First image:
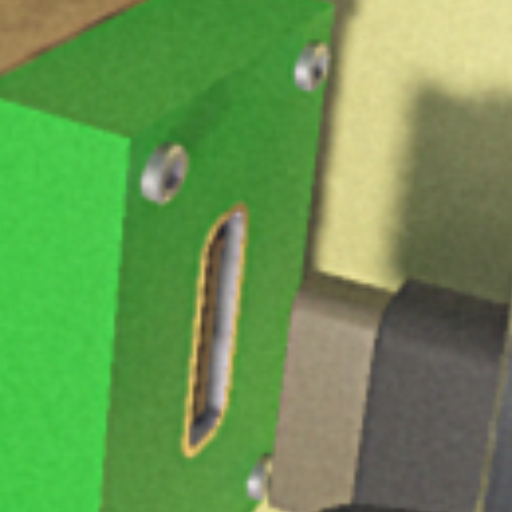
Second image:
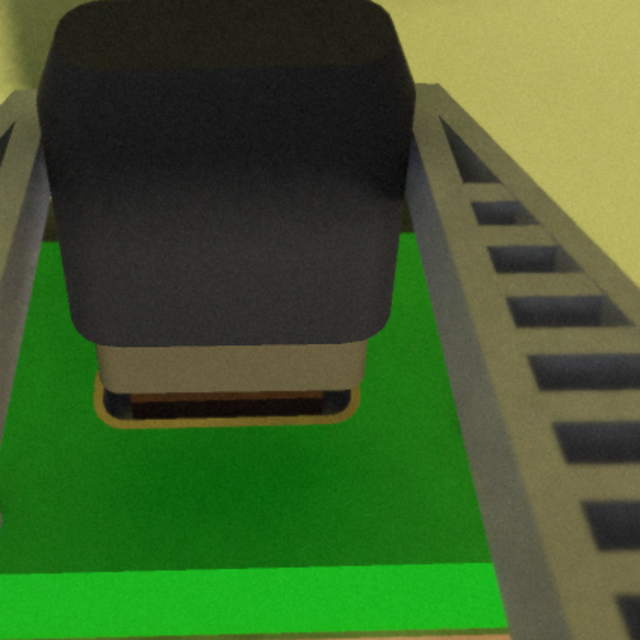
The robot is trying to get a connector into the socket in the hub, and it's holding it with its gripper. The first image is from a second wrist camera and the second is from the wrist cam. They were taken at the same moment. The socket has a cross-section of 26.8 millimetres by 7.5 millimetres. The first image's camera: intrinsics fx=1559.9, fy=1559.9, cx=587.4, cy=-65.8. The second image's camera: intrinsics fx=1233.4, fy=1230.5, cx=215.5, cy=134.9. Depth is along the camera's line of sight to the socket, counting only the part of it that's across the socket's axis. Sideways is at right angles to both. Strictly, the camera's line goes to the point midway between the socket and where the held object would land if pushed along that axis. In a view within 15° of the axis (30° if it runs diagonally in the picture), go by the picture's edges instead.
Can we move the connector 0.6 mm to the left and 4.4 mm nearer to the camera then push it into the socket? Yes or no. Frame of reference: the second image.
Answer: No. That move goes the wrong way. Tilt the connector's tail end 3° nearer to the camera, pivoting on its tip. Shift the connector 0.6 mm to the left and 4.4 mm further from the camera. Then guide it straight in.
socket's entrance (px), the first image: (215, 331)
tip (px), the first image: (292, 389)
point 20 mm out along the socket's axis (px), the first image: (387, 388)
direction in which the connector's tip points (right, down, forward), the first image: [-0.96, -0.22, 0.18]
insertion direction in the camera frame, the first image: [-0.94, -0.24, 0.23]
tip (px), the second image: (231, 364)
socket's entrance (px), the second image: (226, 387)
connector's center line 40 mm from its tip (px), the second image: (224, 54)
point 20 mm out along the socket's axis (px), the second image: (224, 276)
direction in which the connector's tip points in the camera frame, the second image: [0.02, 0.73, 0.68]
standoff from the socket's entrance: 11.3 mm
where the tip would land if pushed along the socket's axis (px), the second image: (232, 423)
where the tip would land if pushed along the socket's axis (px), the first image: (193, 356)
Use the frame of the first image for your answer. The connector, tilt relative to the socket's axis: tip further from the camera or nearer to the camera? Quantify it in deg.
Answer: nearer, 3°
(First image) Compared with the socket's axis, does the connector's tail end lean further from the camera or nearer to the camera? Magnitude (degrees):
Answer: further, 3°
